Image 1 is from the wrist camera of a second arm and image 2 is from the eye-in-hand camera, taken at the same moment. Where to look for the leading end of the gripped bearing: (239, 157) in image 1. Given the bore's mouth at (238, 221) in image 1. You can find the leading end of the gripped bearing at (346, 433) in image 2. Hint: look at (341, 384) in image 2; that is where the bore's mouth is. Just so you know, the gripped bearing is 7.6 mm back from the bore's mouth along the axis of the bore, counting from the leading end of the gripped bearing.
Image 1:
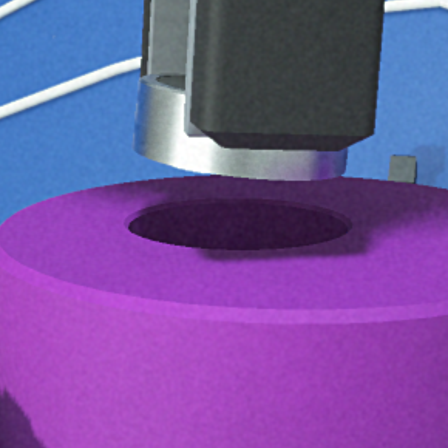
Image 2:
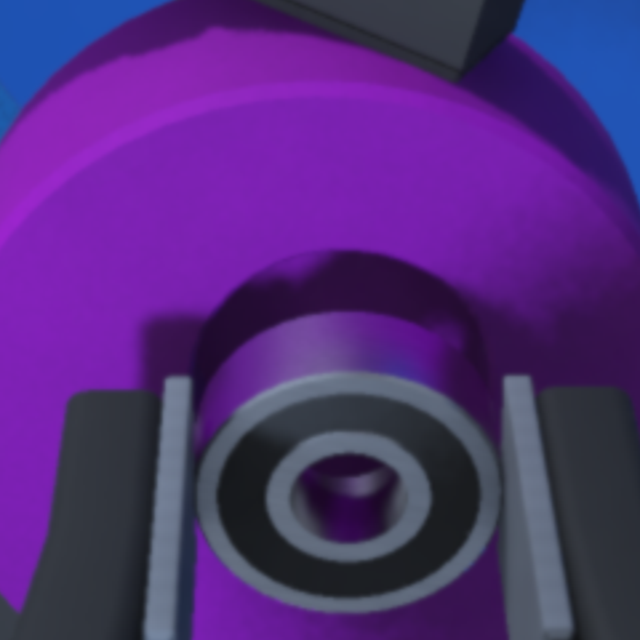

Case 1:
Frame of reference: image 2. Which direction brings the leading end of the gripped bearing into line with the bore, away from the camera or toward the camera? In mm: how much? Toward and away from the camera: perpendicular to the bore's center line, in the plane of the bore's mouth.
0.0 mm
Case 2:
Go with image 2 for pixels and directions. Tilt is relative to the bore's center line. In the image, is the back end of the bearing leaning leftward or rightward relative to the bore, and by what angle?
Leftward, 2°
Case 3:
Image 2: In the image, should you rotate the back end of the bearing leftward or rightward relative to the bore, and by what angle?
Rightward, 2°
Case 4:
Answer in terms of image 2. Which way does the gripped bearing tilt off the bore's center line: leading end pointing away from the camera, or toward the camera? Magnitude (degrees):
6° toward
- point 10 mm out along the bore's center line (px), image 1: (239, 136)
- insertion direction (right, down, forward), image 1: [-0.02, 0.99, 0.12]
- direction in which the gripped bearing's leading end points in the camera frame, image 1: [-0.12, 0.99, 0.12]
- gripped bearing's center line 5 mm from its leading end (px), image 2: (347, 473)
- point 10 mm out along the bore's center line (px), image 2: (347, 450)
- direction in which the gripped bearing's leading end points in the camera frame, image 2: [0.01, -0.47, 0.88]
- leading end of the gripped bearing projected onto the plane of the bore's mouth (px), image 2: (341, 383)
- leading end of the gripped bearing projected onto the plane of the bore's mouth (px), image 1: (238, 221)
